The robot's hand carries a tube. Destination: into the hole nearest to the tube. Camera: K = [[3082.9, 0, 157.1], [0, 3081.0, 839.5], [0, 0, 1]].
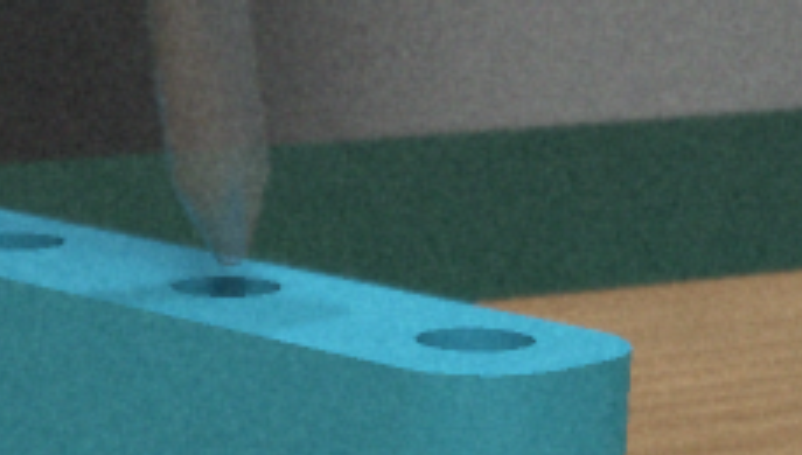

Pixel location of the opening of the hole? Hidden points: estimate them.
[226, 286]
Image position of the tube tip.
[232, 264]
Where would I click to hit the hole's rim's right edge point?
[281, 287]
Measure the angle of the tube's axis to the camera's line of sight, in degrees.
86
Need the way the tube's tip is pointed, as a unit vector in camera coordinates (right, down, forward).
[0.15, 0.96, 0.25]
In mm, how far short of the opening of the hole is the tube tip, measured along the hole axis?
2.5 mm
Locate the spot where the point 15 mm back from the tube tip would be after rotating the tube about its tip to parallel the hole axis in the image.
[233, 122]
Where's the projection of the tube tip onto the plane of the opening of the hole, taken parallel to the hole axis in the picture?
[231, 287]
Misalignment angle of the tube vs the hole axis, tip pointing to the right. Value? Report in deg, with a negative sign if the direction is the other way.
9
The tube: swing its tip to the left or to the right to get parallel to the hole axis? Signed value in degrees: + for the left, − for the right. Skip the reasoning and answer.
9
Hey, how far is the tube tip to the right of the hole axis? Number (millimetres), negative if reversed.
0.6
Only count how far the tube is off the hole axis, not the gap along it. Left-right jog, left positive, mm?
0.6 mm
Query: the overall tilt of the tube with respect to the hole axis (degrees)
11
